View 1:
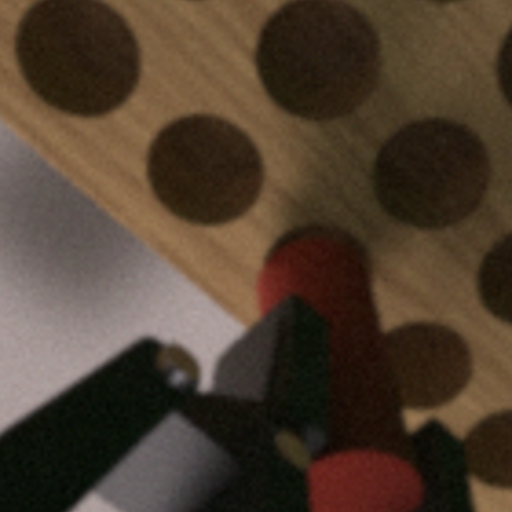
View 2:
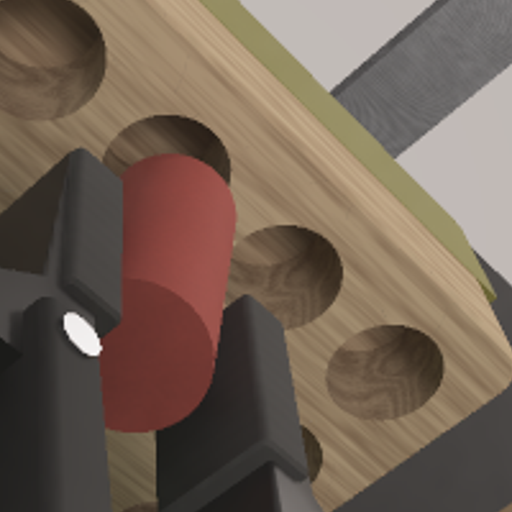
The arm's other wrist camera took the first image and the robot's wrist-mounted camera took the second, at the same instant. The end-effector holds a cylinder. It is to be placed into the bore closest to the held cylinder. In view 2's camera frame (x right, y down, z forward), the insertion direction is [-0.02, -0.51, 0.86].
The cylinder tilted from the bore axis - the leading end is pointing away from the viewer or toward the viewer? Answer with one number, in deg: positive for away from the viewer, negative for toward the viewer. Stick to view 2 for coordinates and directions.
10
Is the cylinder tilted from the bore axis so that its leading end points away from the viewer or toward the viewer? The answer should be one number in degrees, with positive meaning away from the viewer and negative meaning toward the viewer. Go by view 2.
10
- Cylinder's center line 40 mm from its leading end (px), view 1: (346, 467)
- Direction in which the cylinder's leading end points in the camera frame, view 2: [0.13, -0.36, 0.92]
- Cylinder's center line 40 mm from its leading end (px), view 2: (135, 334)
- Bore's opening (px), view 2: (165, 174)
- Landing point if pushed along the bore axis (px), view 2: (168, 189)
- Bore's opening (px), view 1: (318, 274)
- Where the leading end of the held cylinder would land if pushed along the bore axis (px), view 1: (315, 262)
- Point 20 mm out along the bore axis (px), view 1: (313, 335)
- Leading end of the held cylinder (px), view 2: (171, 216)
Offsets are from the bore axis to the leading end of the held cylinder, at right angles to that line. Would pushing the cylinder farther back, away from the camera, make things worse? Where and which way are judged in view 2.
Yes
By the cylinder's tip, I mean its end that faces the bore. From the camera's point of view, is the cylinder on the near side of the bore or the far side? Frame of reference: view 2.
The far side.
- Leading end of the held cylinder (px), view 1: (313, 285)
